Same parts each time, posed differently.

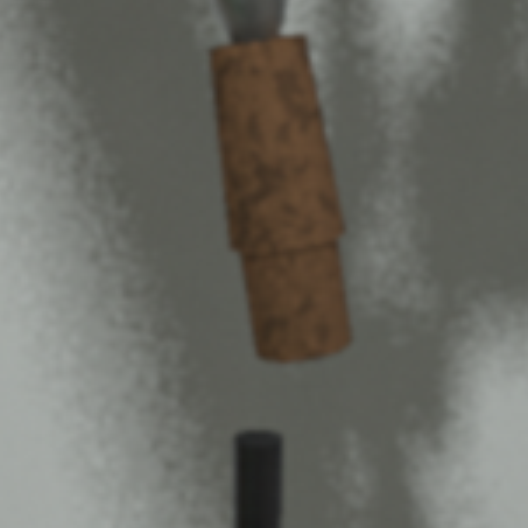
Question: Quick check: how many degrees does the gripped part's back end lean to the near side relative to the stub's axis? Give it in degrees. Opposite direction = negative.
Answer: 0

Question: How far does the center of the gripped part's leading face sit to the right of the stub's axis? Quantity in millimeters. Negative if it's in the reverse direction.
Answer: 5

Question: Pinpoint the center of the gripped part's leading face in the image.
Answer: [304, 348]

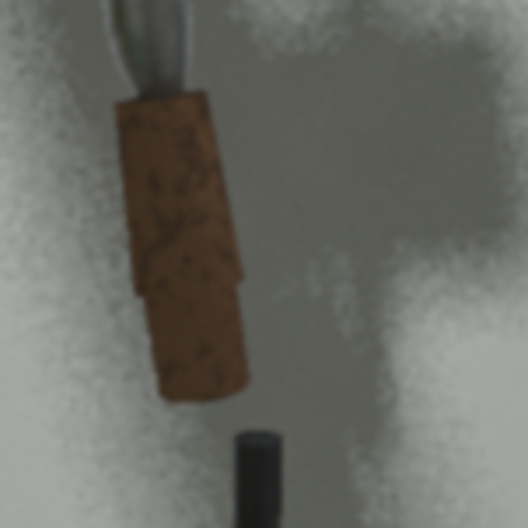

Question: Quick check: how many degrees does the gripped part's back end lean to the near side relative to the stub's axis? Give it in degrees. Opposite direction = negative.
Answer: 0

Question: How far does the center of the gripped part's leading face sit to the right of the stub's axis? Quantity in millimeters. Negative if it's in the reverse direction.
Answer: -6

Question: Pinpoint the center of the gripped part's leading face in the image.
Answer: [204, 389]

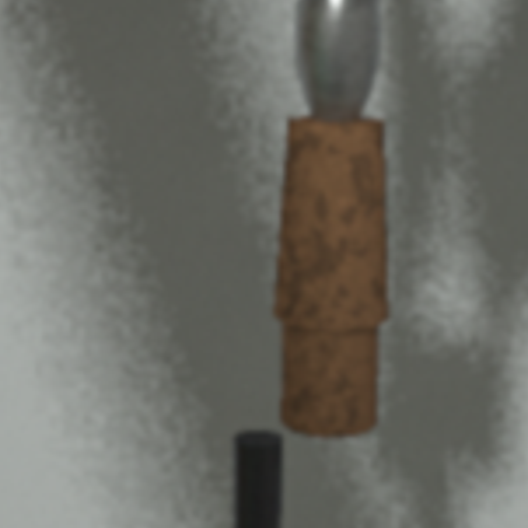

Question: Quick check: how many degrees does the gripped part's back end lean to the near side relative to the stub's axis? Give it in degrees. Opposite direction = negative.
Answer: 0

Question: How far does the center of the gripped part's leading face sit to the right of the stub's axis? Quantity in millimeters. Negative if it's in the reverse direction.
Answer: 7

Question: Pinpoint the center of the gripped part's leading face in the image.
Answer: [328, 423]

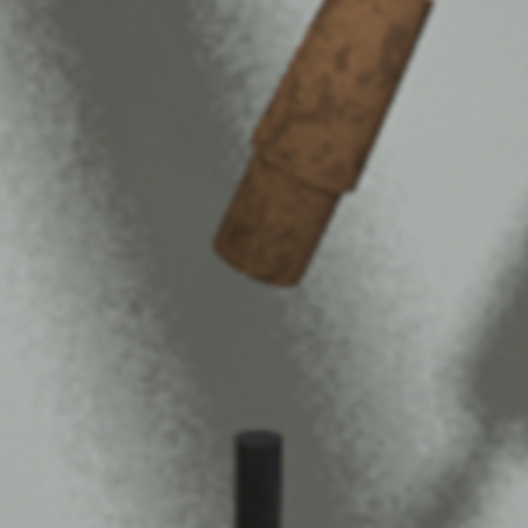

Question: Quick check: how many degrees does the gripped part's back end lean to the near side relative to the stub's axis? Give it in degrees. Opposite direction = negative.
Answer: 8

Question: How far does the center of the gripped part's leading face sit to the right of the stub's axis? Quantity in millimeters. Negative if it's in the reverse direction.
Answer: 0

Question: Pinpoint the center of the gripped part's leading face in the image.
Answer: [255, 264]

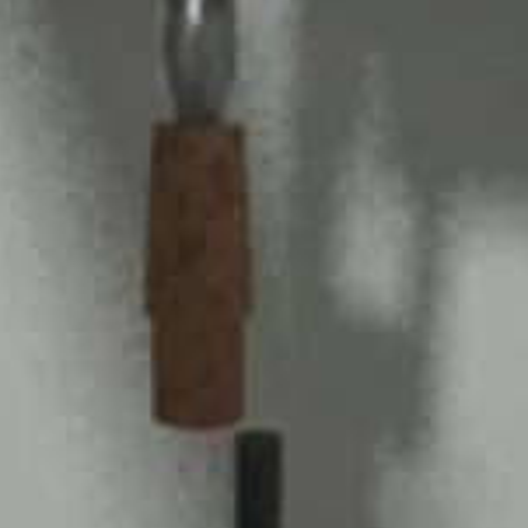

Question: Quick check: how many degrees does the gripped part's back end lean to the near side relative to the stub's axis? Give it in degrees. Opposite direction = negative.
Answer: -4

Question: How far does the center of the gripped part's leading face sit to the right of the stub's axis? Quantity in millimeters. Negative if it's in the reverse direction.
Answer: -7

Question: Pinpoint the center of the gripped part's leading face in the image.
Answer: [198, 418]

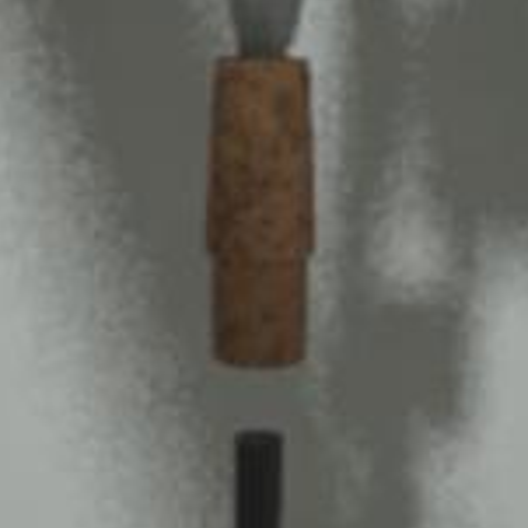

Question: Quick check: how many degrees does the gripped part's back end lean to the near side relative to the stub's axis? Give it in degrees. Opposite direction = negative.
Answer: 0

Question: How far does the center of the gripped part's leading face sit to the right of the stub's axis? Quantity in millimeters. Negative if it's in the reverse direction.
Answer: 0

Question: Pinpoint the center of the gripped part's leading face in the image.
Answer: [259, 357]

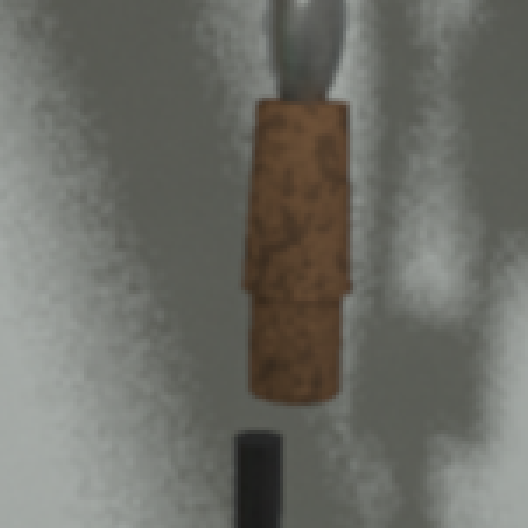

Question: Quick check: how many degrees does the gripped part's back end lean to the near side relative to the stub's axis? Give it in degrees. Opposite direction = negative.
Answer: 0

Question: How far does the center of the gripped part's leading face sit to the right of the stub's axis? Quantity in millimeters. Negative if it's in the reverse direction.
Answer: 4

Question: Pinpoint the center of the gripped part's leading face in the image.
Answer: [293, 392]

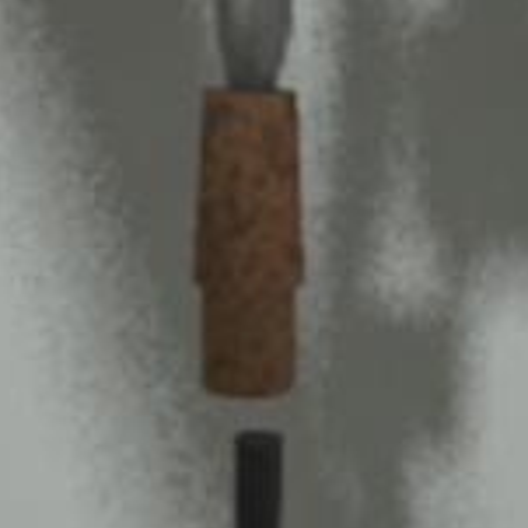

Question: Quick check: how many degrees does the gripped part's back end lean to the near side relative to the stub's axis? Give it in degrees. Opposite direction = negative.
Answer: 0

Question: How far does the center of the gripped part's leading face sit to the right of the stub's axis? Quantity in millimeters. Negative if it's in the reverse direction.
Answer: -1

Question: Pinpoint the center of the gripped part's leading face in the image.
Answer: [247, 386]
